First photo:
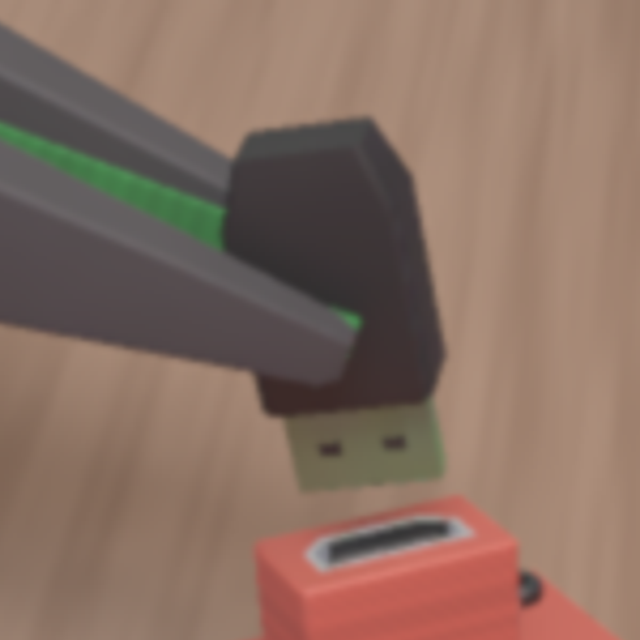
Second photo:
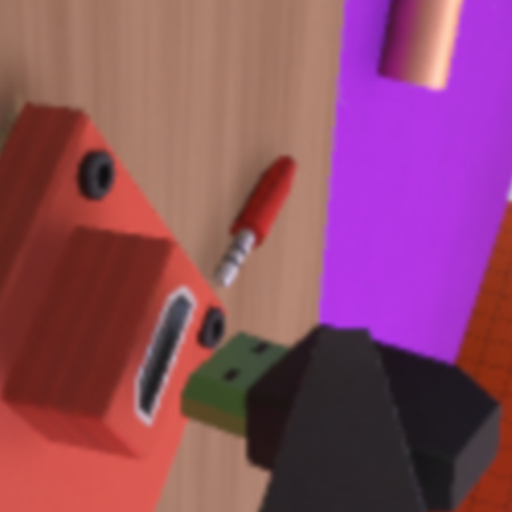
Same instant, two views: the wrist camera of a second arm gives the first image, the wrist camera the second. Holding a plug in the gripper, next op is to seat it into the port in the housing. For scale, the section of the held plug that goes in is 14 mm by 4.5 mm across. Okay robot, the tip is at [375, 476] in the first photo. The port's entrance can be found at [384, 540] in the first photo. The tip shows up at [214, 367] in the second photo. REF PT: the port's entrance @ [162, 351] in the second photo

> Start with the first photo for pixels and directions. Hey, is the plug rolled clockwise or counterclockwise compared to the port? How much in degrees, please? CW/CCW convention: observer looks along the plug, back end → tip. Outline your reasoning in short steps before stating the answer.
Across its tip, its midline runs from [304, 483] to [446, 469]
Matched to the port, that would run from [308, 501] to [440, 451]
So it's rolled about 34° clockwise
So: 34° clockwise
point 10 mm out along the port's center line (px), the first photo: [378, 442]
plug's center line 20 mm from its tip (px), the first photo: [332, 276]
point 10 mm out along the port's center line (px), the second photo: [241, 365]
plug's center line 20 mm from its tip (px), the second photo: [370, 420]
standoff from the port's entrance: 6.8 mm
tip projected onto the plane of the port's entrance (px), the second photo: [161, 357]
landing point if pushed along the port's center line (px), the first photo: [379, 542]
